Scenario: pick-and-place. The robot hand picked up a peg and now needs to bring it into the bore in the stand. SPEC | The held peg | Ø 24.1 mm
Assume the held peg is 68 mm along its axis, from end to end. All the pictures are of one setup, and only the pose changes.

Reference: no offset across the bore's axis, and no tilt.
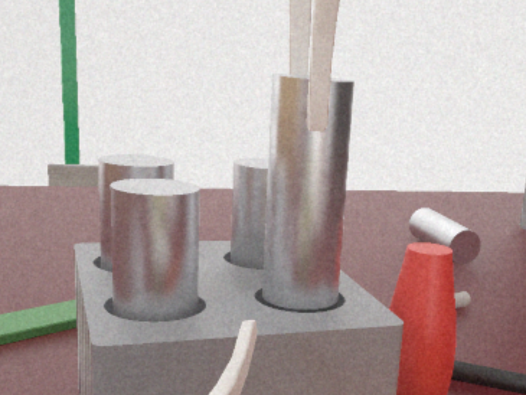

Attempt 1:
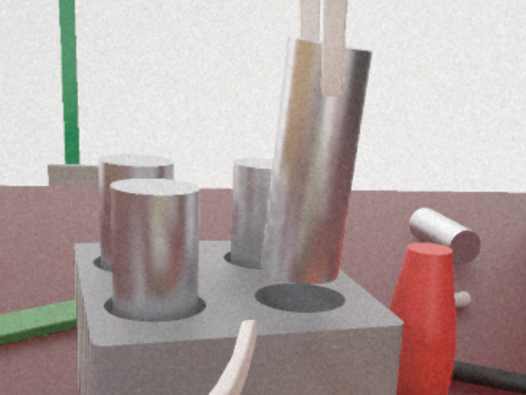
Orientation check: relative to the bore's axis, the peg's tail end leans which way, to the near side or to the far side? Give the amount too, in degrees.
2 deg to the near side
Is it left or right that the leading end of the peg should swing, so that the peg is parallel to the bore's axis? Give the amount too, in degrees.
4 deg right
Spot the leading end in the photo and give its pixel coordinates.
(299, 270)
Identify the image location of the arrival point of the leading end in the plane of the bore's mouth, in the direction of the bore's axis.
(297, 301)
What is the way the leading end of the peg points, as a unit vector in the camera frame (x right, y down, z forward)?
[-0.16, 0.93, 0.33]
